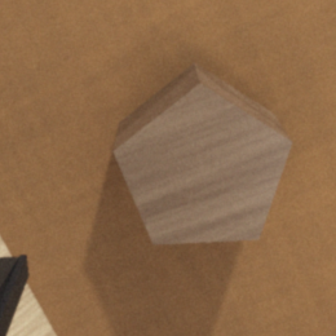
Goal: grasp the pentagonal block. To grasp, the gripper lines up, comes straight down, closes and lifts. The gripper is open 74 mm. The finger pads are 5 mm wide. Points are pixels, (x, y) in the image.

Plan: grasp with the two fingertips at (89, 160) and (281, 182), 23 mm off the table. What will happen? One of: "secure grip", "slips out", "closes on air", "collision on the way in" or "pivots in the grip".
secure grip
